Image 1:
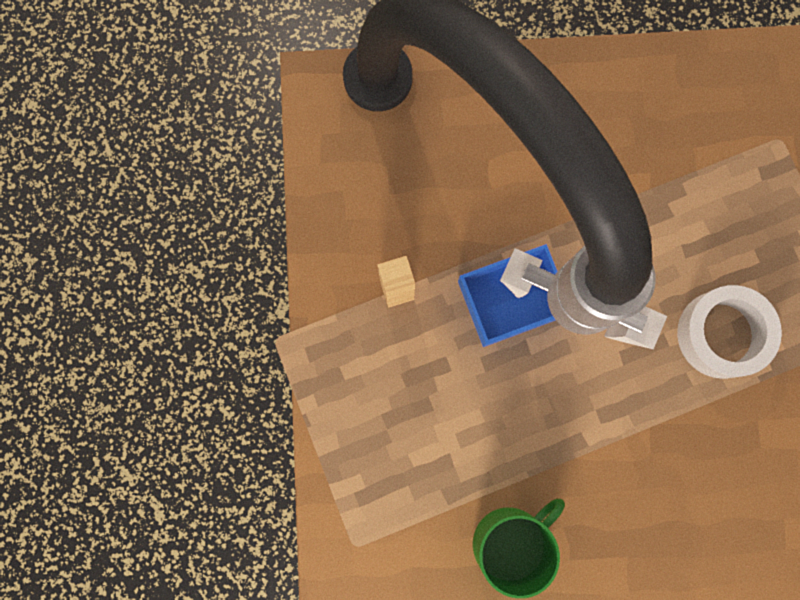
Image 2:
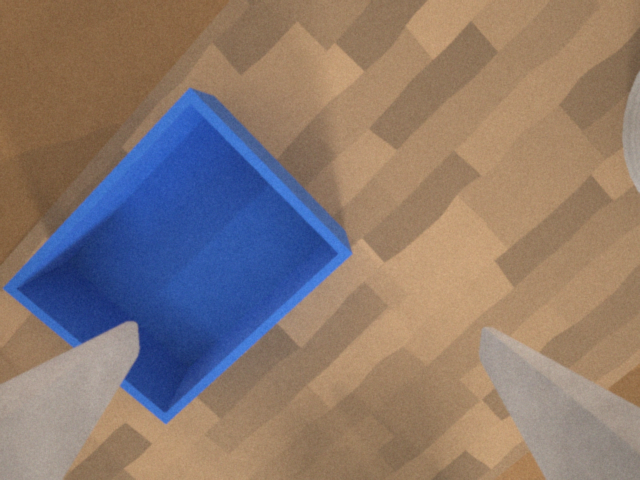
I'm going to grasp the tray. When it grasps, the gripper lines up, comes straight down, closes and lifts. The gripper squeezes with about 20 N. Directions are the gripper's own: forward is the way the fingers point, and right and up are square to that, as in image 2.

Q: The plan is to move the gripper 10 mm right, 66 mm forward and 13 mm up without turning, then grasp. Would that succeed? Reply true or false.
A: true
